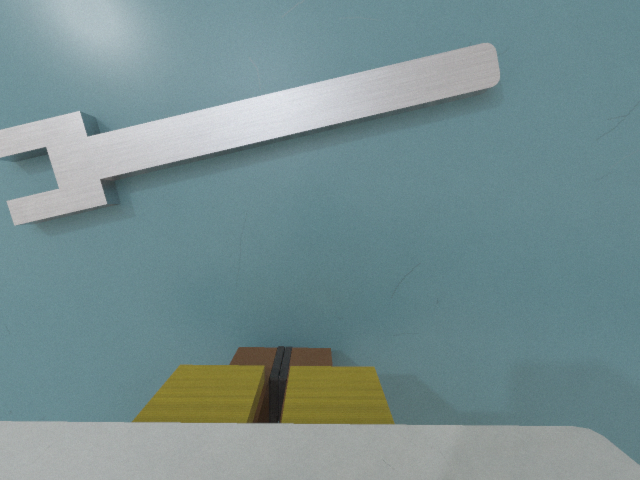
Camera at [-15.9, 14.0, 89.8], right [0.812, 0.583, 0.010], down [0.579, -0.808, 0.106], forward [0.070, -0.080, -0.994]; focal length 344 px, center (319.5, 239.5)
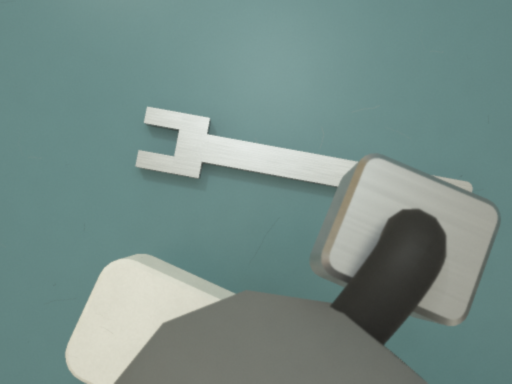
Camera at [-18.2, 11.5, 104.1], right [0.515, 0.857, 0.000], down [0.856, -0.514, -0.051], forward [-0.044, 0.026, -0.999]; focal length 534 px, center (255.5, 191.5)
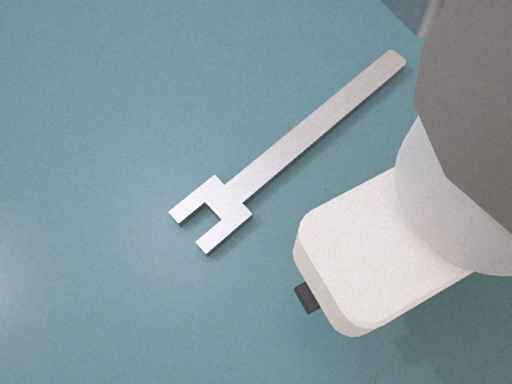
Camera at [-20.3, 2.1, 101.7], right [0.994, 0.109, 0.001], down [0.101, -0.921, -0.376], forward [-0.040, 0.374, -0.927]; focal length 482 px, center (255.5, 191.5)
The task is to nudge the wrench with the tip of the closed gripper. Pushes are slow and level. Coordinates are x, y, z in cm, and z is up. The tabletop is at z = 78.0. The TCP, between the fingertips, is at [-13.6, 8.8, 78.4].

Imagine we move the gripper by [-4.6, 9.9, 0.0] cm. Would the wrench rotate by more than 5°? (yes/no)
yes
